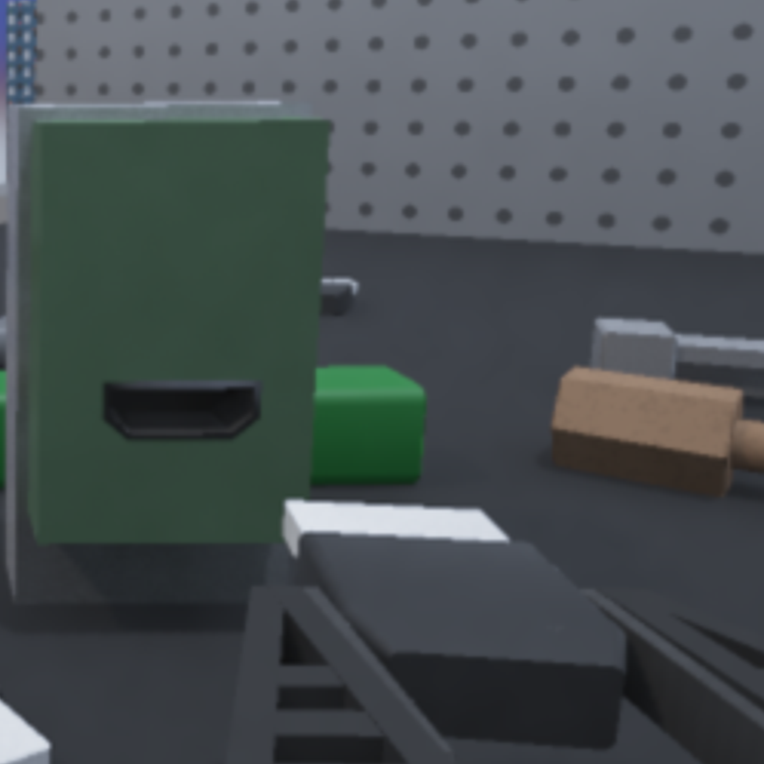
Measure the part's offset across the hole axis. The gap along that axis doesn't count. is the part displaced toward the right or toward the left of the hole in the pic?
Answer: toward the right

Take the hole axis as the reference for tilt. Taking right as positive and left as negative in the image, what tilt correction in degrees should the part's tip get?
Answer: -7°

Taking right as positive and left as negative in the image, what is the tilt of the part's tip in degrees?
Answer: 7°

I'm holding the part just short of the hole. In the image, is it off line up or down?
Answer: down

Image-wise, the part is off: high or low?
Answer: Low

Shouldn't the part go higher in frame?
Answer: Yes
